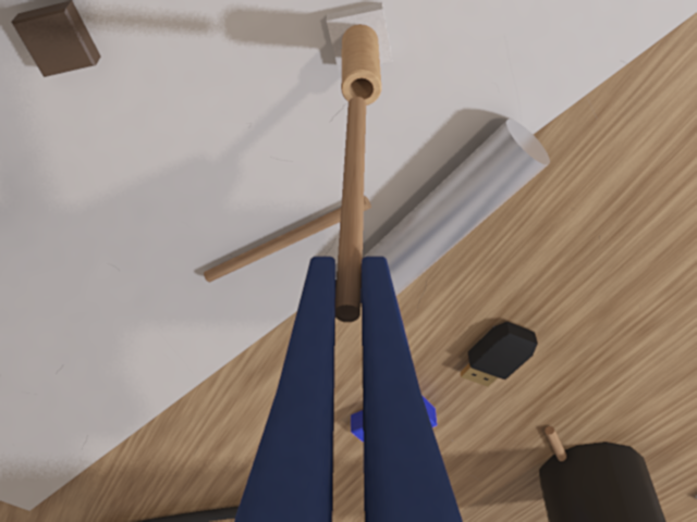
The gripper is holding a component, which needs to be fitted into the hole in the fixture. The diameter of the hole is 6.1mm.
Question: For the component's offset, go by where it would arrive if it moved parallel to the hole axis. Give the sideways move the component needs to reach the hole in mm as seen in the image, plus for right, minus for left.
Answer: +1.1 mm

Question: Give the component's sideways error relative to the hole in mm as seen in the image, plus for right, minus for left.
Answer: -1.1 mm

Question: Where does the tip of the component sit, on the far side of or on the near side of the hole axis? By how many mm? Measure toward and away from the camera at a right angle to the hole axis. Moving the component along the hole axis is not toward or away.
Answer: 0.6 mm to the far side

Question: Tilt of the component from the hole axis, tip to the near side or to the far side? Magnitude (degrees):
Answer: 0°

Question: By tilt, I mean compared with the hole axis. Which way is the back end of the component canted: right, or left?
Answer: It's canted left.

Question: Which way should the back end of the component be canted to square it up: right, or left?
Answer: It should be canted right.
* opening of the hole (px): (361, 89)
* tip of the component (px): (357, 104)
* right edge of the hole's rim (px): (373, 88)
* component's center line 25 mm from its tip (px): (354, 165)
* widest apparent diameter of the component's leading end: 19 px
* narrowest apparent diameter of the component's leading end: 16 px
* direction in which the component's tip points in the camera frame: [0.03, -0.68, 0.73]
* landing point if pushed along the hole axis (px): (356, 91)
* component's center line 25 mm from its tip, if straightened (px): (358, 165)
